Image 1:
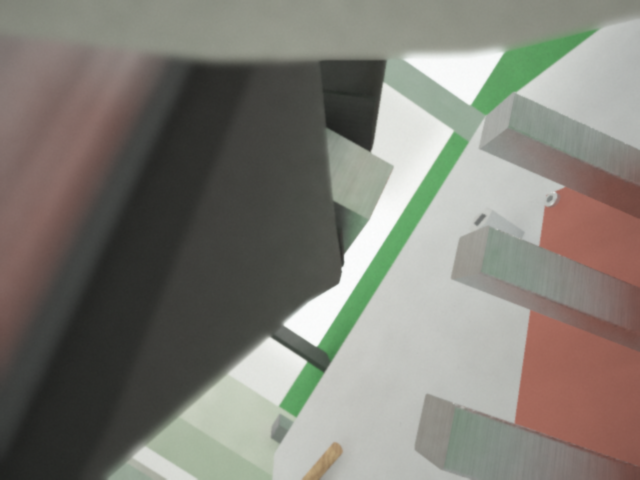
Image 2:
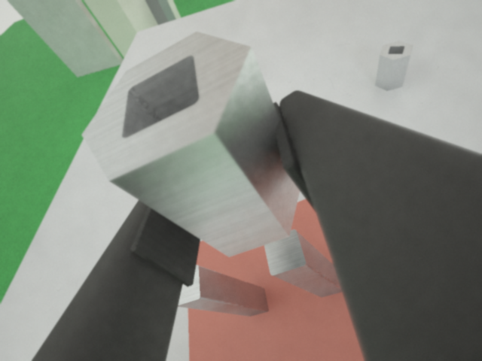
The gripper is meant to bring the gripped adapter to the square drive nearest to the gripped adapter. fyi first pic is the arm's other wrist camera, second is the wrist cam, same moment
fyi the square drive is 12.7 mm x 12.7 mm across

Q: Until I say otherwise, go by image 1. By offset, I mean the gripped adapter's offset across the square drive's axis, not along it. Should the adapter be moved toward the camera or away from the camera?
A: toward the camera

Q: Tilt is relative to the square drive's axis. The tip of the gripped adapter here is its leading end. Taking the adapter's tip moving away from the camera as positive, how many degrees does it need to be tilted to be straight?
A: 3°

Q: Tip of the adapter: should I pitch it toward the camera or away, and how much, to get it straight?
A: Away, 3°

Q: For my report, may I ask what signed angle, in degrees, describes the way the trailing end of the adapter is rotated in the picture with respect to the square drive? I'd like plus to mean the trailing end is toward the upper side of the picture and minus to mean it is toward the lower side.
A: +7°

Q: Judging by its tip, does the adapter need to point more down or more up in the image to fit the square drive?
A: up

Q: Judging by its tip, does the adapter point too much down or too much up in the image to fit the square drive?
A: down
